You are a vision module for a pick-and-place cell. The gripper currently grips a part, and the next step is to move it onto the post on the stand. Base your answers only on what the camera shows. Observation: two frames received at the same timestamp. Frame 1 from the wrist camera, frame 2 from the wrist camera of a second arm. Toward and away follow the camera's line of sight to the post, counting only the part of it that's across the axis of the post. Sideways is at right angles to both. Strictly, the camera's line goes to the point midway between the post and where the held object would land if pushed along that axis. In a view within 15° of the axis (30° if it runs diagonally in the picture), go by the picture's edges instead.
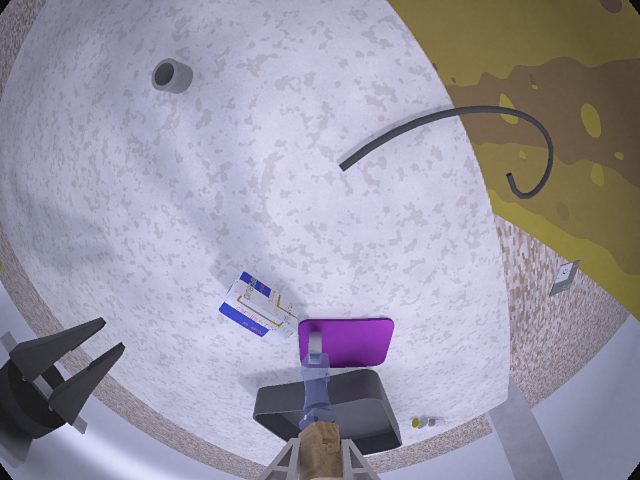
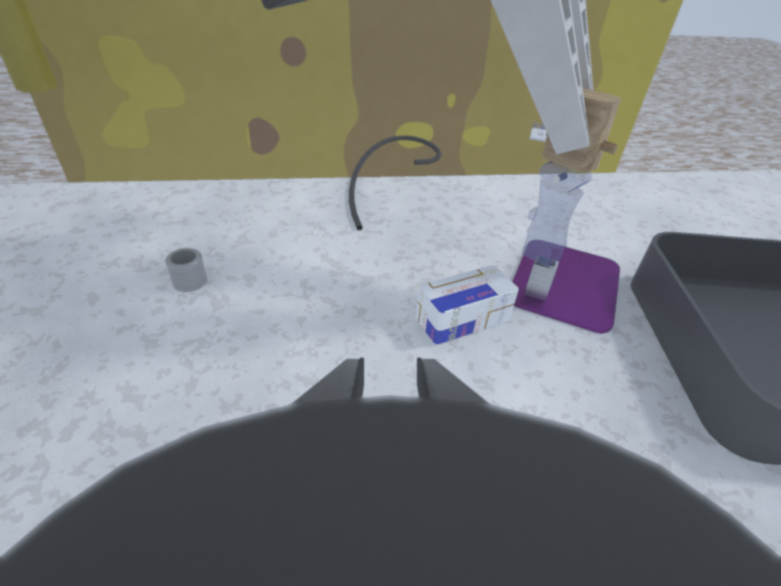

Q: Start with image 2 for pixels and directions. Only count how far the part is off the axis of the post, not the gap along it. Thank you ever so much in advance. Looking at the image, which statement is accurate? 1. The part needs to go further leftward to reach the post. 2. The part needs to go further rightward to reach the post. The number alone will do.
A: 2
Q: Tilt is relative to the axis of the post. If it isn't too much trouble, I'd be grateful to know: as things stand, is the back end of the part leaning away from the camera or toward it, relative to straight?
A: Away
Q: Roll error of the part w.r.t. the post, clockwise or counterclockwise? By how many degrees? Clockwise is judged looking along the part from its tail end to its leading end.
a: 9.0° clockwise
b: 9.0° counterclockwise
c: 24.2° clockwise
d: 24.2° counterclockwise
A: c
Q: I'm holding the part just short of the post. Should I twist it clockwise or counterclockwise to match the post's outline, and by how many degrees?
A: Counterclockwise, 24.2 degrees.
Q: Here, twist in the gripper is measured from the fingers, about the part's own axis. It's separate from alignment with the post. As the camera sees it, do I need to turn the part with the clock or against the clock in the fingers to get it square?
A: against
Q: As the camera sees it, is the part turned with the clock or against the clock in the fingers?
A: with
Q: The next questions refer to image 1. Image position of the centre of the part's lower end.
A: (314, 358)
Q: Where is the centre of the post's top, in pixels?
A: (314, 360)
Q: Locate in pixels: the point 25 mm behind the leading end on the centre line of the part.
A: (315, 387)
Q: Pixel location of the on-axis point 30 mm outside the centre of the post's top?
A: (314, 395)
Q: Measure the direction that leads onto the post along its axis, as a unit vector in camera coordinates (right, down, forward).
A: [0.00, -0.40, 0.91]
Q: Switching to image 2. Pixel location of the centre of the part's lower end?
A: (540, 256)
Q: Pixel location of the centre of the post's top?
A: (546, 261)
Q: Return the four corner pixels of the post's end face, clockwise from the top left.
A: (539, 255), (556, 260), (554, 266), (537, 261)
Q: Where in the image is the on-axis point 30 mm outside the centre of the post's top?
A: (562, 215)
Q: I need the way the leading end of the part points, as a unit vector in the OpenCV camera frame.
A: [-0.05, 0.79, 0.61]
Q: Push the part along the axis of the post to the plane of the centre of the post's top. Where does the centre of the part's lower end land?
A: (539, 259)
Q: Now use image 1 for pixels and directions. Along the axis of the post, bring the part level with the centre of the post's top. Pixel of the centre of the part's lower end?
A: (314, 356)
